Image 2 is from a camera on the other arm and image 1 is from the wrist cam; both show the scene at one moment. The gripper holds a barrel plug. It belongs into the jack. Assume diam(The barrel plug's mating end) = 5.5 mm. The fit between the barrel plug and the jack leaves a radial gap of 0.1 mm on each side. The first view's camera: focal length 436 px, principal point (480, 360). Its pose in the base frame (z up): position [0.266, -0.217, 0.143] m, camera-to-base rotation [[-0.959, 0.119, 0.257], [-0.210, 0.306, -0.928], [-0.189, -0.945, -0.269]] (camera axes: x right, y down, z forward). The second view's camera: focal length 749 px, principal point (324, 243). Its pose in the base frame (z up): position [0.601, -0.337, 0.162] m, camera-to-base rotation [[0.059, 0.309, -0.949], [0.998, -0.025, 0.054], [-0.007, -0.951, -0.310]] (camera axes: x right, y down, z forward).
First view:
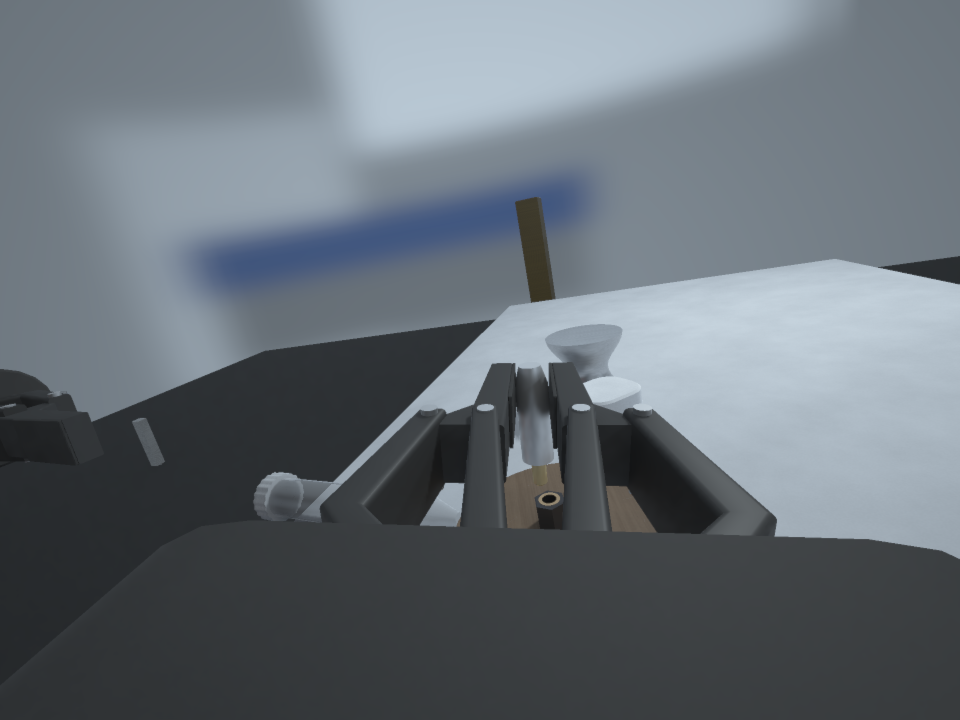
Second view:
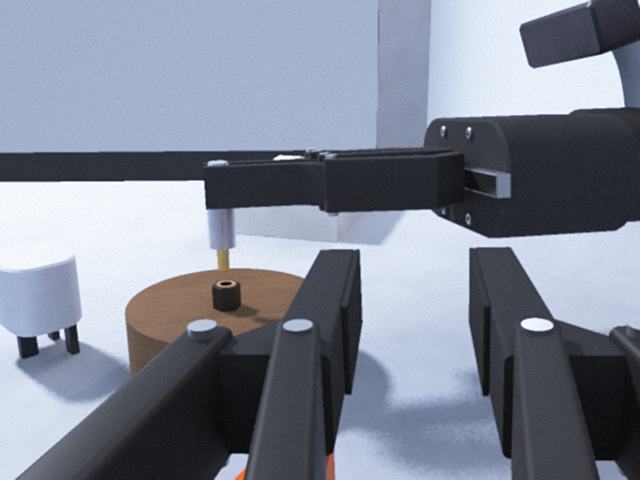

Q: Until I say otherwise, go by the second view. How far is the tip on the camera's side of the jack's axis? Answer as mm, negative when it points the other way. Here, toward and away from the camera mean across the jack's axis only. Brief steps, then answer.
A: The second view: tip at (223, 270), jack at (226, 283)
The first view: tip at (540, 483), jack at (549, 499)
Let g be the gap along the axis, d the offset away from the second view's camera, and s the offset to the right in the second view
s ≈ -0.6 mm
In the second view it looks 5.6 mm out along the axis: 0.93 g + 0.36 d = 5.6
In the first view it looks -2.3 mm across the axis (right is positive): 1.0 d - 0.08 s = -2.3
Solving: g = 6.9 mm, d = -2.3 mm
Final answer: +2.3

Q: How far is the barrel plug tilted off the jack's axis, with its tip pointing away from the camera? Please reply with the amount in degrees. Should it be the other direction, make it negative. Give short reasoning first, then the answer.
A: Tip at (223, 270)
30 mm back along its center line: (220, 203)
If it were straight, that would be at (220, 204)
The difference has a component of 1.2 px away from the camera
At about 0.6 px/mm, that's 1.2 / 0.6 = 2.0 mm
Its top leans asin(2.0 / 30) = 4° that way, so its tip points toward the camera
Final answer: -4
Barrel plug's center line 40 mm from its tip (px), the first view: (531, 385)
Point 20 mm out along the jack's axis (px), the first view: (541, 453)
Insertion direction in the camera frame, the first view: [0.19, 0.94, 0.27]
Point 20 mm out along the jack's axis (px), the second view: (223, 240)
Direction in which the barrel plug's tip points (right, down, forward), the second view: [0.02, 0.97, 0.25]
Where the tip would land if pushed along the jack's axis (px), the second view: (224, 285)
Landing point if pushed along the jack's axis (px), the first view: (543, 498)

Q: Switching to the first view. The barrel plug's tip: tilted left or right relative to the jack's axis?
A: Left

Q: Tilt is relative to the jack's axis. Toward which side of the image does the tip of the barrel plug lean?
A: Left
